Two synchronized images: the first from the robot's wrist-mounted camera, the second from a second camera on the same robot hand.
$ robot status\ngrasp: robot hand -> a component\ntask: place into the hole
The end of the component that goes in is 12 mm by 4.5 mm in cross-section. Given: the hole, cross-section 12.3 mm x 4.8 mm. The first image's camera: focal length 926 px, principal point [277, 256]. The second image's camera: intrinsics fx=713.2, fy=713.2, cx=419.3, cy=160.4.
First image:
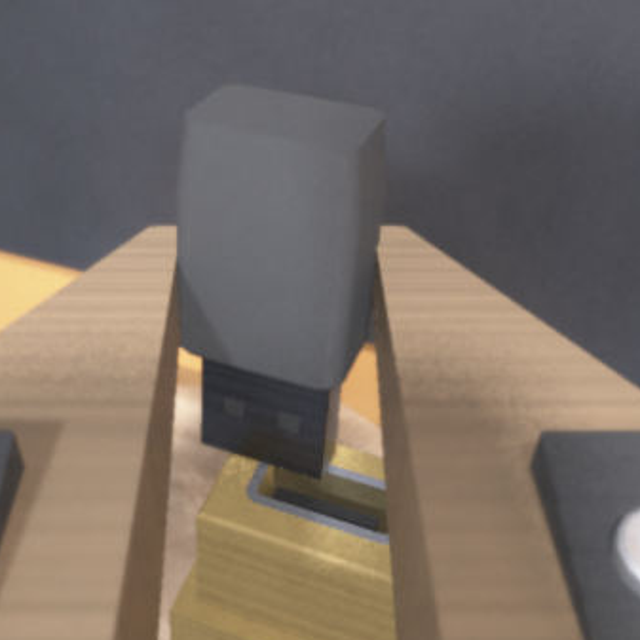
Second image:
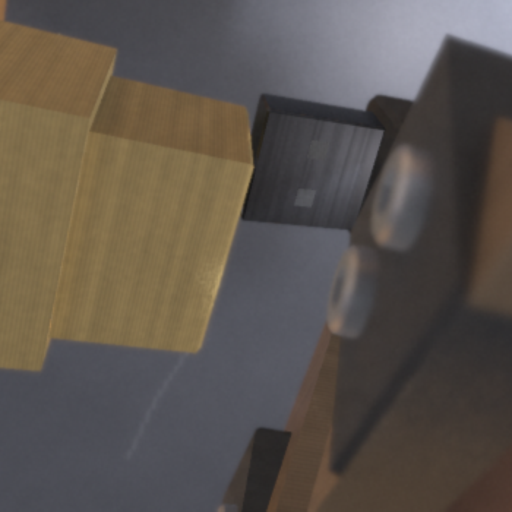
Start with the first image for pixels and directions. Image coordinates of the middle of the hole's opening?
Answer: [328, 494]
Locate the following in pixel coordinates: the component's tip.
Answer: [267, 448]
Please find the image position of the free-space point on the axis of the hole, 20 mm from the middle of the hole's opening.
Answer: [349, 326]
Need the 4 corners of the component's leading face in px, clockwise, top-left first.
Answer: [219, 416], [336, 451], [320, 482], [199, 445]
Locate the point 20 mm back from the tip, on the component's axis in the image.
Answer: [277, 264]
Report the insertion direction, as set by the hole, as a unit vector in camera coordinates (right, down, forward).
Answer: [-0.05, 0.81, 0.59]
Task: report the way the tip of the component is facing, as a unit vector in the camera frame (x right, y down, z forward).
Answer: [-0.05, 0.86, 0.50]
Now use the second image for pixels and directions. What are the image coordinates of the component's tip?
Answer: [250, 156]
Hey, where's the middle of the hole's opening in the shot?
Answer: [225, 227]
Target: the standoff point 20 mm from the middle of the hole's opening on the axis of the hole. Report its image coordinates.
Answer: [412, 258]
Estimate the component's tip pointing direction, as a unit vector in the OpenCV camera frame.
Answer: [-0.89, -0.13, -0.44]
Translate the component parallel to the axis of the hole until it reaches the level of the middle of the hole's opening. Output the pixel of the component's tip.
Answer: [241, 155]
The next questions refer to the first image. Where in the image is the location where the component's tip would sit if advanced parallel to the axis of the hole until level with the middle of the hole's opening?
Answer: [267, 454]
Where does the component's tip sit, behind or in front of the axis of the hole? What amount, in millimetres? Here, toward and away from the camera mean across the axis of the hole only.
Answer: 4.1 mm behind
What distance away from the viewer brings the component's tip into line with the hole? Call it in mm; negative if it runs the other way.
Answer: -4.1
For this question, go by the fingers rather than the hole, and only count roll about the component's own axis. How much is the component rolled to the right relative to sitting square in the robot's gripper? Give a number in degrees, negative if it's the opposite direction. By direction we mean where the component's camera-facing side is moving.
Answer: -21
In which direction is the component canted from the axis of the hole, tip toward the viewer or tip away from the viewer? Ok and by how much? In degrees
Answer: 6° toward
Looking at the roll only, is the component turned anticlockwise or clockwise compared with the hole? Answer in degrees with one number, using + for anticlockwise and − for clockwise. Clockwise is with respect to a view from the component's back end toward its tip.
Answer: -1
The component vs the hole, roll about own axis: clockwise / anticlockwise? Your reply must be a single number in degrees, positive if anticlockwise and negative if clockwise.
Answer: -1
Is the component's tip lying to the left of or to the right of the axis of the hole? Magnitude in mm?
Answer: 5.9 mm left
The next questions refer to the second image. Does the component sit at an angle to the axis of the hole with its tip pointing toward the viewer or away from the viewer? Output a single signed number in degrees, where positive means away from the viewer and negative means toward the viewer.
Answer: -4
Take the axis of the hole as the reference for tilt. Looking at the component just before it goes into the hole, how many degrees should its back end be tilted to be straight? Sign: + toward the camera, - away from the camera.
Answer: +4°
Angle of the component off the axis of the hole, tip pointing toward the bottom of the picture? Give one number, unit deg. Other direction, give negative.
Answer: 5
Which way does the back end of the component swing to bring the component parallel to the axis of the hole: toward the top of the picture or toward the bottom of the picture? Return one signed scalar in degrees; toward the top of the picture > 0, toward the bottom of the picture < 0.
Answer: -5
